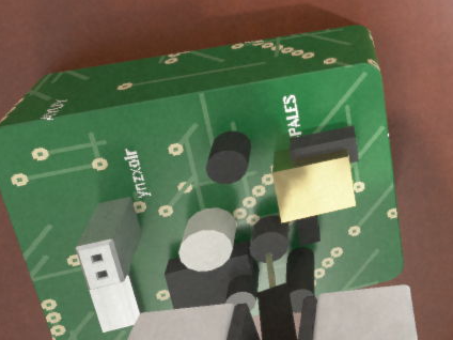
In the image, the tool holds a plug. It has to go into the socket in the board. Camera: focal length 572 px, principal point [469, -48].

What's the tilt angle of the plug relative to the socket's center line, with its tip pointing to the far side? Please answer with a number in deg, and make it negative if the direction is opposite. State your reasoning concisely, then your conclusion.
Tip at [269, 263]
10 mm back along its center line: [277, 323]
If it were straight, that would be at [264, 329]
The difference has a component of 5.3 px to the near side
At about 7.23 px/mm, that's 5.3 / 7.23 = 0.7 mm
Its back end leans asin(0.7 / 10) = 4° that way, so its tip points to the far side
So: 4
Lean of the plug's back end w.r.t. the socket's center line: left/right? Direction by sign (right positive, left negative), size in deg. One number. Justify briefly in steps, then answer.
Tip at [269, 263]
10 mm back along its center line: [277, 323]
If it were straight, that would be at [264, 329]
The difference has a component of 12.2 px right
At about 8.72 px/mm, that's 12.2 / 8.72 = 1.4 mm
Its back end leans asin(1.4 / 10) = 8° that way, so its tip points left
So: 8
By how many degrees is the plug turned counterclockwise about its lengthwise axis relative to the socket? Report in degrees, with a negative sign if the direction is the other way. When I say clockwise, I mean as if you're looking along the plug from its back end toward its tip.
-2
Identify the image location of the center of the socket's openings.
[99, 267]
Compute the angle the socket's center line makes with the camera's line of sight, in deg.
44°
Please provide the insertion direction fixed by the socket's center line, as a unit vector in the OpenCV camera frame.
[-0.26, -0.26, 0.93]
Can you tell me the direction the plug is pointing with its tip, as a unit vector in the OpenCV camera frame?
[-0.40, -0.23, 0.89]
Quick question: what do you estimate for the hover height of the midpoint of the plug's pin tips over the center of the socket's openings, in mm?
0.2 mm
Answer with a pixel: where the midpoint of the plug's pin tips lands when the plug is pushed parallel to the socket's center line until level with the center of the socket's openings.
[270, 262]
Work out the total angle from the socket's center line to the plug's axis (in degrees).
9°
